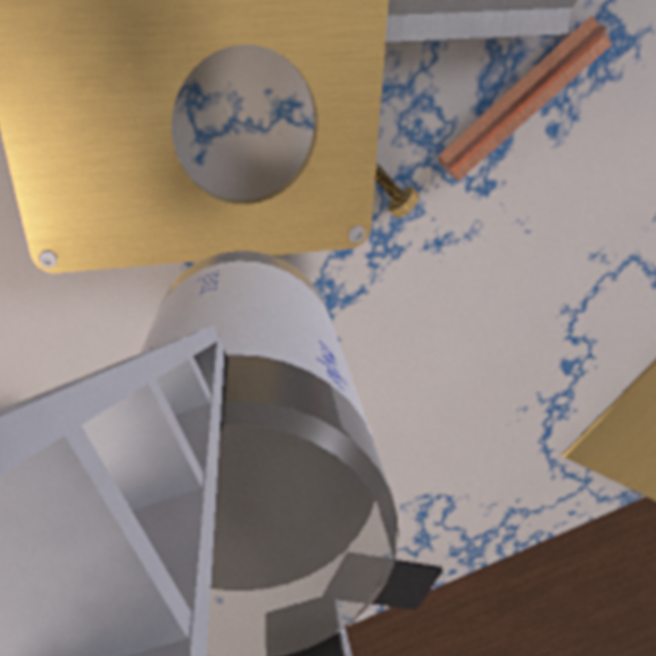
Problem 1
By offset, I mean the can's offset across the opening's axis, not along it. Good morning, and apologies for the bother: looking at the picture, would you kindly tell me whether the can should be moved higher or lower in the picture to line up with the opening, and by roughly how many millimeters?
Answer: Higher, by 31.8 mm
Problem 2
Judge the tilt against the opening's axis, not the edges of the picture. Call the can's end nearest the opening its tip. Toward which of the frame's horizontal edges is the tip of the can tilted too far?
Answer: Toward the bottom edge
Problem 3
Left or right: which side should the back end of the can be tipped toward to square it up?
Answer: Right
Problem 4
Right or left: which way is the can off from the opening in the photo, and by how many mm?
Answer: Left, 11.1 mm
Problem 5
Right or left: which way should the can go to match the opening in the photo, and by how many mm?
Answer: Right, 11.1 mm
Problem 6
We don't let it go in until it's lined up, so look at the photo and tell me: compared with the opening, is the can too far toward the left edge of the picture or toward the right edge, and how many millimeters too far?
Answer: Toward the left edge, 11.1 mm
